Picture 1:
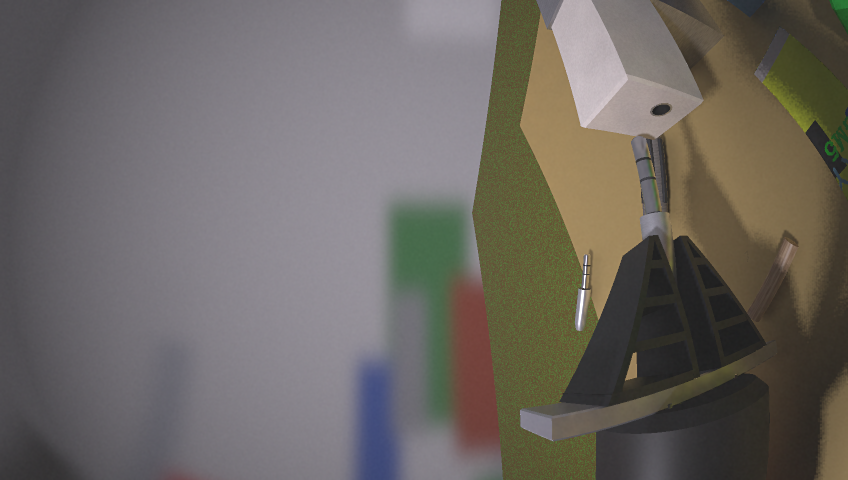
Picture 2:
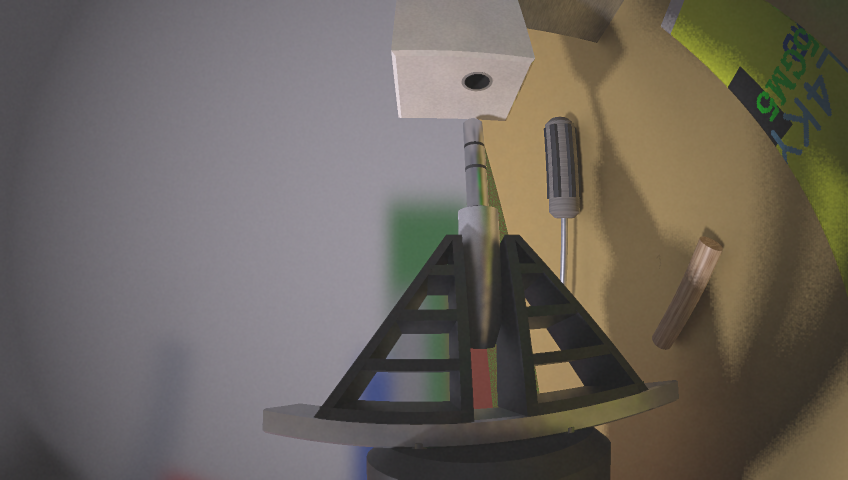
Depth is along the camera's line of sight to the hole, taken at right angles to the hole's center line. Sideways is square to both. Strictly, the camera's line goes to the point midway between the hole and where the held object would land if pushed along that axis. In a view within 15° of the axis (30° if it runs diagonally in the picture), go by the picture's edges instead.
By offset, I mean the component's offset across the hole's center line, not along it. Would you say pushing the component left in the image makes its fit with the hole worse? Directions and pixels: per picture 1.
Yes

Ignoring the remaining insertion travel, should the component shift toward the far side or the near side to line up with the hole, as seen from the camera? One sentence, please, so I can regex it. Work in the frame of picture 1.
It should shift toward the near side.
